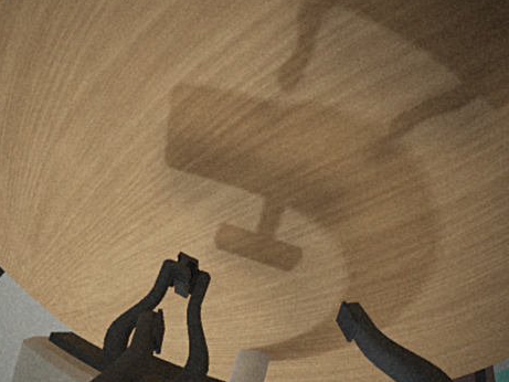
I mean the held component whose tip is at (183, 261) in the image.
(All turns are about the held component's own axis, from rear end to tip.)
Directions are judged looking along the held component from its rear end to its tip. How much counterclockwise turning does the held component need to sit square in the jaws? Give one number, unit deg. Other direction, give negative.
-9
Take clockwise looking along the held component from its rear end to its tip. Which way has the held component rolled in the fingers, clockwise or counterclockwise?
Counterclockwise
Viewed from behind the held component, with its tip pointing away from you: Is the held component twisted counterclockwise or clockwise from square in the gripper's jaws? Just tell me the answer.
Counterclockwise
